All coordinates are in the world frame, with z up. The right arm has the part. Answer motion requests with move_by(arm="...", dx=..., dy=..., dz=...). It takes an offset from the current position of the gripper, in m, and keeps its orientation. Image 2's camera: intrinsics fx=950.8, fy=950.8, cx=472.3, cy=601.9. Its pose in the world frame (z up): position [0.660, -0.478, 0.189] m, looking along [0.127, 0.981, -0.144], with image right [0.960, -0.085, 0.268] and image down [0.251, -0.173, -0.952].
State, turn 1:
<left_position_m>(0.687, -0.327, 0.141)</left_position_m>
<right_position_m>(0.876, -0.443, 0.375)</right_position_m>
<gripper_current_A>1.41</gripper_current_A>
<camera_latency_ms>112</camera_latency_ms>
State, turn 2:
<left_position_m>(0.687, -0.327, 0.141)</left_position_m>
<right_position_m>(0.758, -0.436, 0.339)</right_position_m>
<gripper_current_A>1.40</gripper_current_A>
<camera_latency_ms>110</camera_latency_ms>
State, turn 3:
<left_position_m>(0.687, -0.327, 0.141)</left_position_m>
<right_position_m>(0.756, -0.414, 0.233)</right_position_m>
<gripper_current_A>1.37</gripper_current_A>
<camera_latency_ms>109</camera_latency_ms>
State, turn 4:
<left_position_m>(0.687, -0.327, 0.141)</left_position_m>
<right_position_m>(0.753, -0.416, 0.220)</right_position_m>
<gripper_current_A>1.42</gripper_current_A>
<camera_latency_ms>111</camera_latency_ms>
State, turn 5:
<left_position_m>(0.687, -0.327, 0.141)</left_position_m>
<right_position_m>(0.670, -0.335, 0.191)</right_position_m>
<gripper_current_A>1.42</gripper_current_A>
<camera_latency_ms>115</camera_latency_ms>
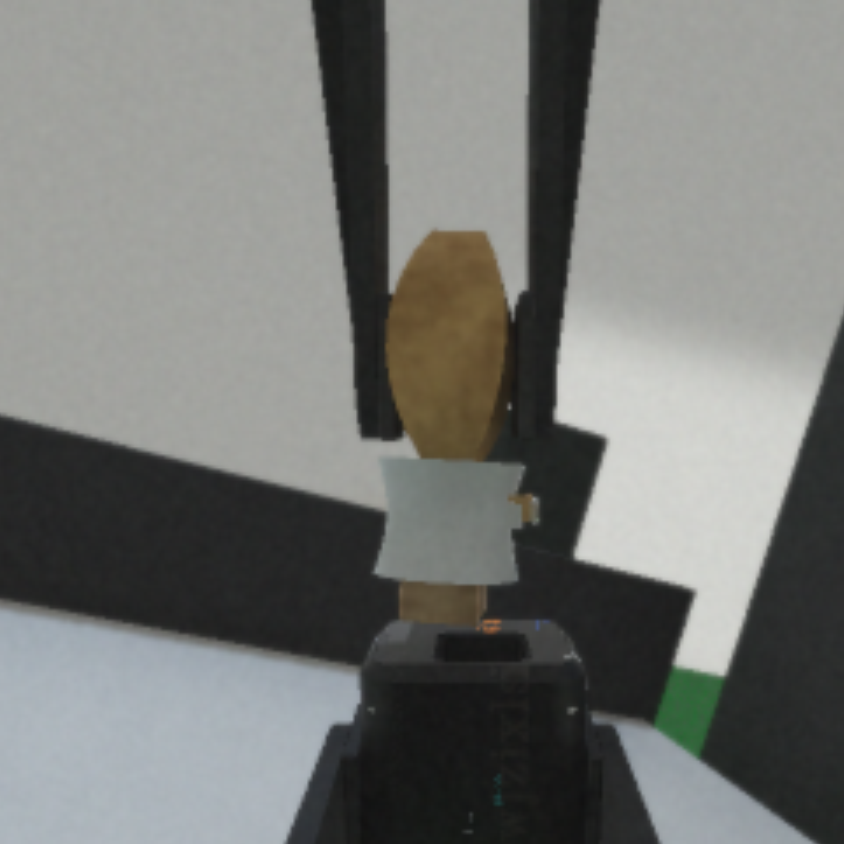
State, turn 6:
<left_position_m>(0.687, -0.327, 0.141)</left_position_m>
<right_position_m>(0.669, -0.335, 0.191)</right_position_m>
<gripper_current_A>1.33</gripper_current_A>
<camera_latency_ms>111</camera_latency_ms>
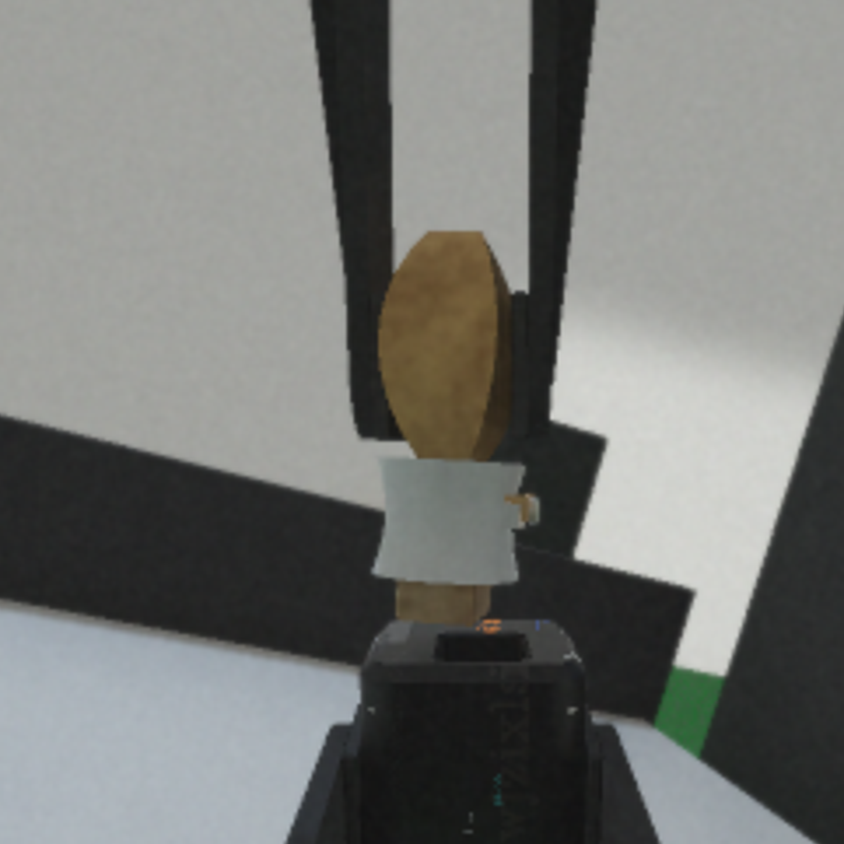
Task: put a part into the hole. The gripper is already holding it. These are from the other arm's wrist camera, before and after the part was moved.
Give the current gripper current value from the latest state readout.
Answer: 1.33 A
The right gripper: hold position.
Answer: move_by(arm="right", dx=0.000, dy=0.000, dz=0.000)
